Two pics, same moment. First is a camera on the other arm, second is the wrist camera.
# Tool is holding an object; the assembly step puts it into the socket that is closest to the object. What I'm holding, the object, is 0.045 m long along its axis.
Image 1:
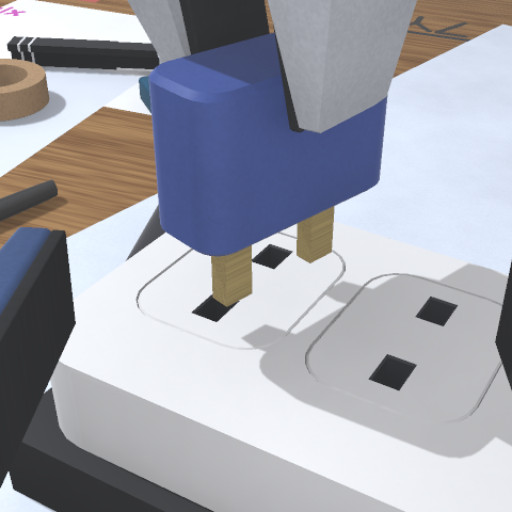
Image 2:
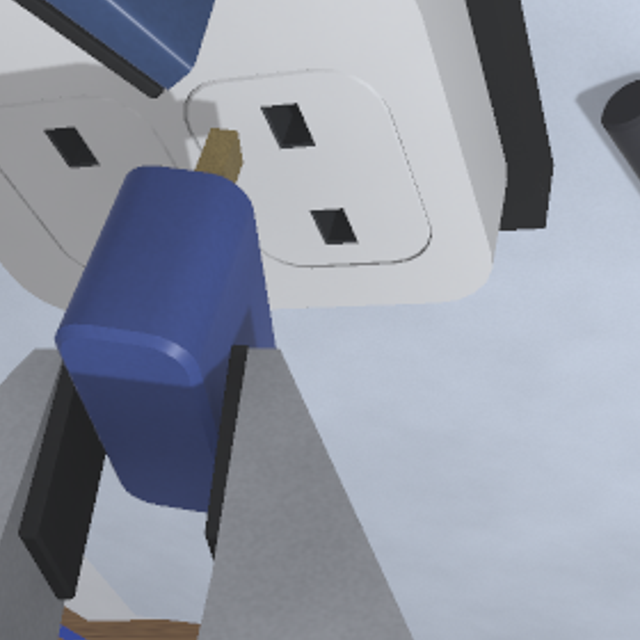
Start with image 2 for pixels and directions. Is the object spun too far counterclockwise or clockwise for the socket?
Clockwise
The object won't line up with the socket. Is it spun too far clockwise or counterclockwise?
It's spun 16° too far clockwise.
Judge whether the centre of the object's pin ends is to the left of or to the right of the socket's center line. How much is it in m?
0.010 m left
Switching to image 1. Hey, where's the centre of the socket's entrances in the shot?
[245, 280]
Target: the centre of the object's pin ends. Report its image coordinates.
[274, 275]
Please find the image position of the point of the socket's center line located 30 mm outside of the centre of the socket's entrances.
[243, 149]
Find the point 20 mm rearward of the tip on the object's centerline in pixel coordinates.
[276, 185]
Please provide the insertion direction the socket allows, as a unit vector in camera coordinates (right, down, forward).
[-0.04, 0.81, 0.58]
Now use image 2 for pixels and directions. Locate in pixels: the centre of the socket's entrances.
[312, 179]
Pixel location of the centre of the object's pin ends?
[237, 195]
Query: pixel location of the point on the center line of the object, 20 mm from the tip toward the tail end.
[202, 294]
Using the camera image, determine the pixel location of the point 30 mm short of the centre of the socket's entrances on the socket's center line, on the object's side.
[267, 326]
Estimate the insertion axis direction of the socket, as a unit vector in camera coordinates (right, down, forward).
[0.17, -0.83, 0.53]
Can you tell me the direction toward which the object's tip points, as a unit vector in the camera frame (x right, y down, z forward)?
[0.17, -0.83, 0.53]
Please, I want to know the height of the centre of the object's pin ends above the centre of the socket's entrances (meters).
0.007
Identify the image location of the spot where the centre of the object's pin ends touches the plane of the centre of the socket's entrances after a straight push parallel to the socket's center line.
[248, 165]
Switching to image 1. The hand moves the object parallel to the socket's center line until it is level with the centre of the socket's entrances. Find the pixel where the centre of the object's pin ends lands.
[274, 304]
